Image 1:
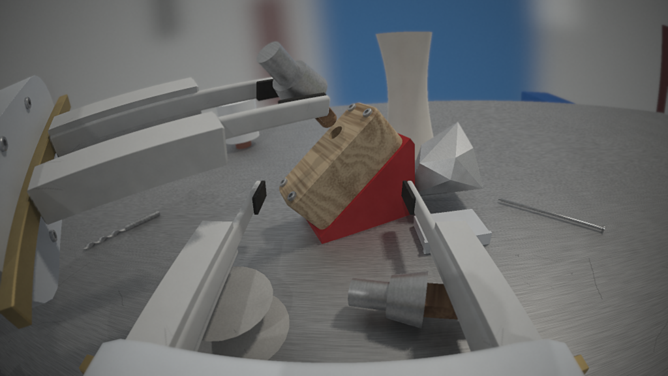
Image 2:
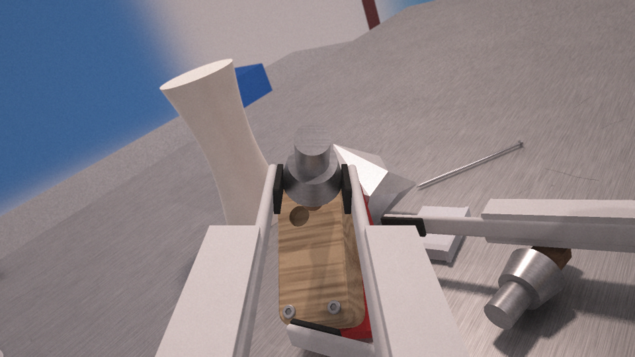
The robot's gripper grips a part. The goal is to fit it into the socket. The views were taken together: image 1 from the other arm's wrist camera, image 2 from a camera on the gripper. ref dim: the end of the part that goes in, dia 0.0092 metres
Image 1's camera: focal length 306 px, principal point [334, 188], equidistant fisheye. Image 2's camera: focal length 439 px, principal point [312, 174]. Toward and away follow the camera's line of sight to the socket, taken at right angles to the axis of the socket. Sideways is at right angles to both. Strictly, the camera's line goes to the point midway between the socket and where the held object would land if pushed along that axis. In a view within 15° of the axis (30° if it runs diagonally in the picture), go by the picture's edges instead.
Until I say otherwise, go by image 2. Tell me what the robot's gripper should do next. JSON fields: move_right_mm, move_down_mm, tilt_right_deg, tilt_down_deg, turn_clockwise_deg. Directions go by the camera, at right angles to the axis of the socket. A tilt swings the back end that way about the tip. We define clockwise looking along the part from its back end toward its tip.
{"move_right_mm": -11.3, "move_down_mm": 1.3, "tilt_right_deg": -22, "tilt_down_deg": 1, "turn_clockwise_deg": 0}
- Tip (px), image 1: [329, 120]
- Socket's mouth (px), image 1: [335, 132]
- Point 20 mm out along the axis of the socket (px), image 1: [311, 108]
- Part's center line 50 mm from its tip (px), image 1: [270, 55]
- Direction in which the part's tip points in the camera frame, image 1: [0.46, 0.38, 0.80]
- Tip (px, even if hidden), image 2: [312, 201]
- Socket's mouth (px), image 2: [299, 216]
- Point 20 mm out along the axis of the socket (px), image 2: [279, 201]
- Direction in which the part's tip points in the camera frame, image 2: [0.00, 0.42, 0.91]
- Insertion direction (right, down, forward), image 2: [0.37, 0.38, 0.85]
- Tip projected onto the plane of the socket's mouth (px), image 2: [322, 210]
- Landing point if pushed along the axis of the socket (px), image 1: [344, 136]

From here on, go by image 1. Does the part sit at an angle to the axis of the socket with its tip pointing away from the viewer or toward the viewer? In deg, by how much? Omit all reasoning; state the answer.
Away, 21°

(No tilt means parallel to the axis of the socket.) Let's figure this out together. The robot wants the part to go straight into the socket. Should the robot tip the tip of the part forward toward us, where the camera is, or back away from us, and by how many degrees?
Forward toward us, 21 degrees.

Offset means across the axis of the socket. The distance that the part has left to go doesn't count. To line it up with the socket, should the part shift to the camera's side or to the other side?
the other side
